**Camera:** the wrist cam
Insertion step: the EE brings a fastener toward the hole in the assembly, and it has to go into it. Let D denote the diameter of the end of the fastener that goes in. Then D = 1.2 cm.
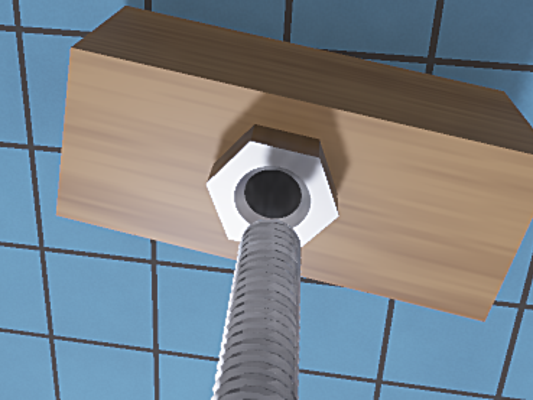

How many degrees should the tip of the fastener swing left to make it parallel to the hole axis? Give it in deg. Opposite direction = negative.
-1

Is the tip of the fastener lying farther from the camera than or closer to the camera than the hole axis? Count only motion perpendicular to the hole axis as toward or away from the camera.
farther

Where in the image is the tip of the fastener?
[270, 242]

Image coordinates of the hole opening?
[272, 199]

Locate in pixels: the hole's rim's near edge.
[275, 174]

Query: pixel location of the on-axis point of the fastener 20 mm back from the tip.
[262, 324]

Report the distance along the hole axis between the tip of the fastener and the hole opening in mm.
10.7 mm

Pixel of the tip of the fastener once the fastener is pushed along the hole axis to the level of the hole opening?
[274, 209]

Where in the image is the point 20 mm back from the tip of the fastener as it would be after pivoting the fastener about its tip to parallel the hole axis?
[260, 324]
